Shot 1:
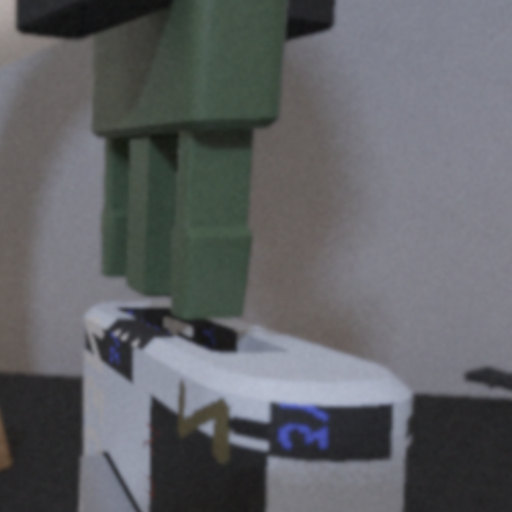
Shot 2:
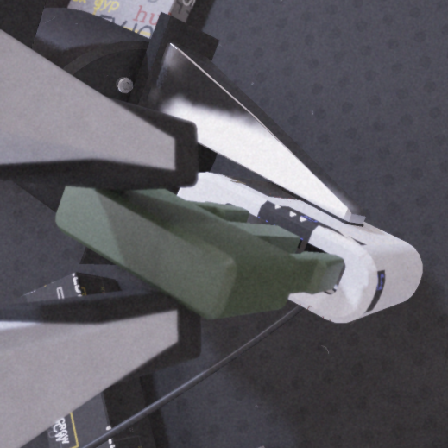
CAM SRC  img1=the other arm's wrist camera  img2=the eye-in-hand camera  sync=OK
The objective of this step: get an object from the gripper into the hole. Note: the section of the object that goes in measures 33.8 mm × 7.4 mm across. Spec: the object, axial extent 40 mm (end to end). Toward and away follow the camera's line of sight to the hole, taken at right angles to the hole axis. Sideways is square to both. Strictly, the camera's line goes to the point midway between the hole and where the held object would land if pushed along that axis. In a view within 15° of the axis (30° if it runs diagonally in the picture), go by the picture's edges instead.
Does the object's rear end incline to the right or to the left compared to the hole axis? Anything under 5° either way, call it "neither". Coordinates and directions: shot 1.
neither

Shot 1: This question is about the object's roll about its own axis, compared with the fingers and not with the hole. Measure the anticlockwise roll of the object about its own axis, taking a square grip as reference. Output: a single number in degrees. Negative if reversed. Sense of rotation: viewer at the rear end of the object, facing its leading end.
-24

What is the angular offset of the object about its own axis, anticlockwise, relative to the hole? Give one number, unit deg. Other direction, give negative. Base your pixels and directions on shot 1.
+1

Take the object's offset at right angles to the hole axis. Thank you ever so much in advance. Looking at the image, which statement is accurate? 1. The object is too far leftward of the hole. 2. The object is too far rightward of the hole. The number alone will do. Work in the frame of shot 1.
1

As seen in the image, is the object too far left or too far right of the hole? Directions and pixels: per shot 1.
Too far left

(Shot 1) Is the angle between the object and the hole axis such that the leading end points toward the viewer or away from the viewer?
away

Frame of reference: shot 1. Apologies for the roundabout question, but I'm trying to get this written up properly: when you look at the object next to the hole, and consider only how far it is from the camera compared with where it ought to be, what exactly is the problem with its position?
It's too far from the camera
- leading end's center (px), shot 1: (160, 292)
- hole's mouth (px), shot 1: (186, 325)
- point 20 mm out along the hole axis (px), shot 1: (188, 175)
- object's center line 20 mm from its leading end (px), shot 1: (166, 146)
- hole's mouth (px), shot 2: (277, 247)
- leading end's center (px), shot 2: (284, 246)
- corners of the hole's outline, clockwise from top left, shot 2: (225, 200), (348, 262), (333, 297), (212, 233)
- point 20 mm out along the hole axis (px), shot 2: (224, 250)
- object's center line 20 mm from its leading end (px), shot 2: (222, 245)
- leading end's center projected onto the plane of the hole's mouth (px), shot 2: (293, 246)
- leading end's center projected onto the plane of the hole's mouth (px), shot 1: (160, 321)

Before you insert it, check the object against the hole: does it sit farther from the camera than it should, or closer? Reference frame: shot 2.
Closer
